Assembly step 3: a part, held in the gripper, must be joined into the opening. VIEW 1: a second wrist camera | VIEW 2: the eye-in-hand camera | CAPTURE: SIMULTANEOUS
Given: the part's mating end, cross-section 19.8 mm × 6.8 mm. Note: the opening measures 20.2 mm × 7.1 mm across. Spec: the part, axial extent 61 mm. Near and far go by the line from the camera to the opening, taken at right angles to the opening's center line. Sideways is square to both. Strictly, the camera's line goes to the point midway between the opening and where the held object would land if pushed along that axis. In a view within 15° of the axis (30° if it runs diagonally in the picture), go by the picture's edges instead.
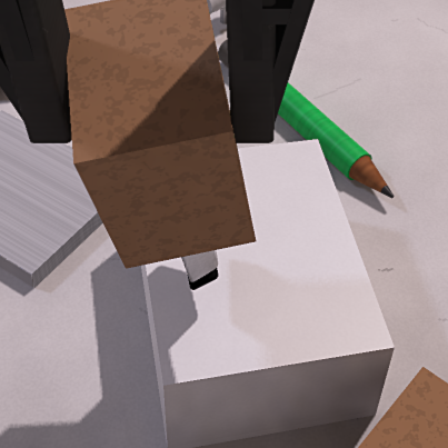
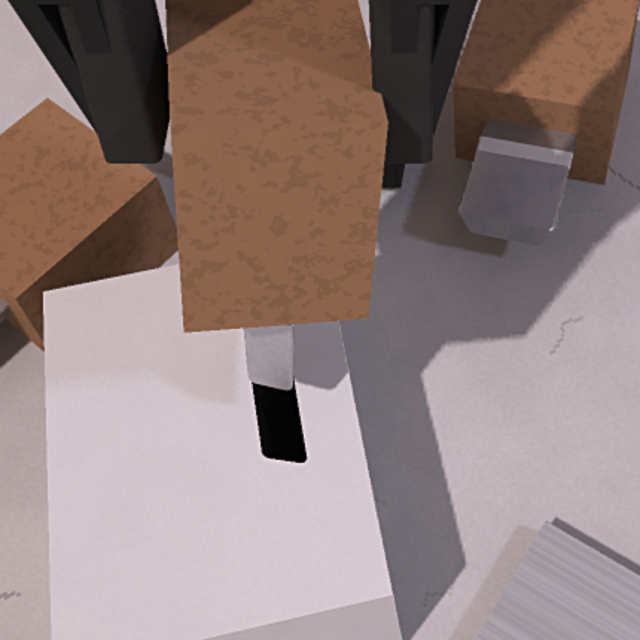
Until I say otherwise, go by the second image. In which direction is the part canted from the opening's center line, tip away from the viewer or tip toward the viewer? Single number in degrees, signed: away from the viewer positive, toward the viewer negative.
-7

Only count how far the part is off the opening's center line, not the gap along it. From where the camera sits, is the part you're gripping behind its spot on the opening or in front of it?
Behind

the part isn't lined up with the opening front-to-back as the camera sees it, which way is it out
back, away from the camera

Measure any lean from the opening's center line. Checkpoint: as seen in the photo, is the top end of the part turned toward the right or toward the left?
right

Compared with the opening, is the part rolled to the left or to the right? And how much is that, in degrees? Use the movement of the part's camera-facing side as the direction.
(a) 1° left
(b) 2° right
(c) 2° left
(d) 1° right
c

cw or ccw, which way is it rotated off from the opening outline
cw
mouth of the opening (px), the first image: (198, 254)
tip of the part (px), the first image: (199, 242)
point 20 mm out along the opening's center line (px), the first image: (198, 197)
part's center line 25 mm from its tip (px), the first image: (180, 181)
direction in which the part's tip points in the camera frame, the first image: [0.09, 0.56, 0.82]
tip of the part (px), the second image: (266, 344)
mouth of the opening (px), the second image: (277, 411)
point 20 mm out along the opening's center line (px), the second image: (258, 354)
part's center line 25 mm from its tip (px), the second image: (267, 236)
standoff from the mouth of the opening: 1.2 cm
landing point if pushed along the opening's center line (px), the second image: (276, 378)
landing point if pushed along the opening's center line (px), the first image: (199, 274)

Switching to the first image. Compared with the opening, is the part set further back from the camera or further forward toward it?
Further forward

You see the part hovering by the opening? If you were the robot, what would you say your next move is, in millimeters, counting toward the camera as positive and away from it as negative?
-6 mm

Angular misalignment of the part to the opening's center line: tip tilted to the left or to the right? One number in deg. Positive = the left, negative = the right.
-9
